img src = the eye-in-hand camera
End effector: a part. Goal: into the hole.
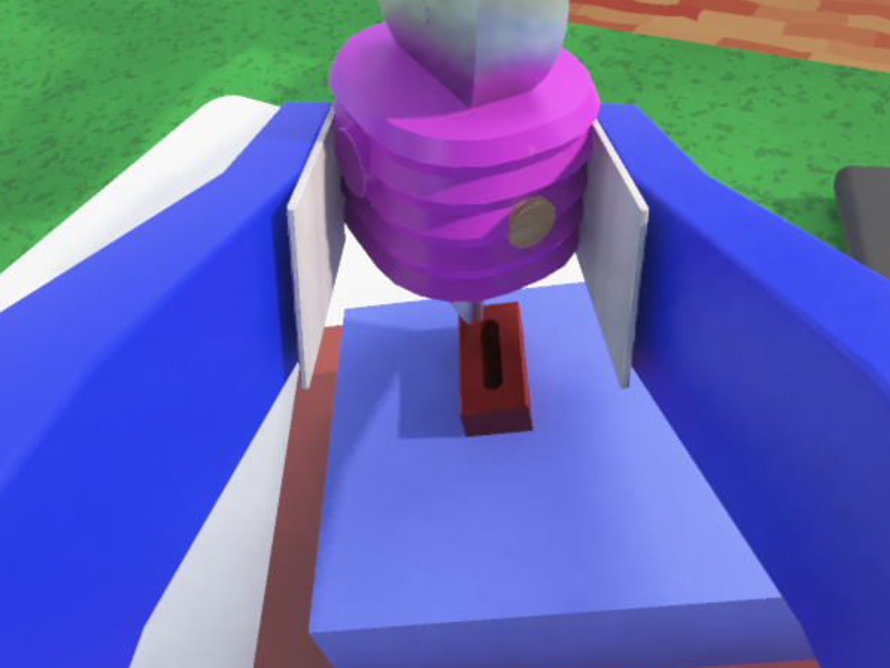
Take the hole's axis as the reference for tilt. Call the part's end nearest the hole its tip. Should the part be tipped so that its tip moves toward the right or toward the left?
Its tip should move toward the right.
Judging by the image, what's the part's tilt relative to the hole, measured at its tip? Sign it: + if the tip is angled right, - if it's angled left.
-10°
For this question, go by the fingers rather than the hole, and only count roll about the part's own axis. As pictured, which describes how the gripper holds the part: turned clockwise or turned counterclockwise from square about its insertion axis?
It's held turned counterclockwise from square.
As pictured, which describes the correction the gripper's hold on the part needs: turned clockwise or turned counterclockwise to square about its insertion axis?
It needs to be turned clockwise.
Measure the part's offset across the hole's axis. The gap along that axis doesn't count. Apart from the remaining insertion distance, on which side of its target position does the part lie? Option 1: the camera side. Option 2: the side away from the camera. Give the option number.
2
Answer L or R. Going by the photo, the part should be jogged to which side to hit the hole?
R
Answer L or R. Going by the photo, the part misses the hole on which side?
L
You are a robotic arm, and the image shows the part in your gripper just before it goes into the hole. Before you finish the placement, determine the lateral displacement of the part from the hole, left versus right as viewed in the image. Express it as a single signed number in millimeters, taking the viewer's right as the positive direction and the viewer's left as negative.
-3.4 mm
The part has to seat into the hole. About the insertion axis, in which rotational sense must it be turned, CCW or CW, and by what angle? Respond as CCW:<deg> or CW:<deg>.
CW:30
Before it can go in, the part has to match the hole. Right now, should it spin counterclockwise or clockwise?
clockwise
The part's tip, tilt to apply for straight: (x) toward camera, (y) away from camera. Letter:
y
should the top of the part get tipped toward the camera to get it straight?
yes
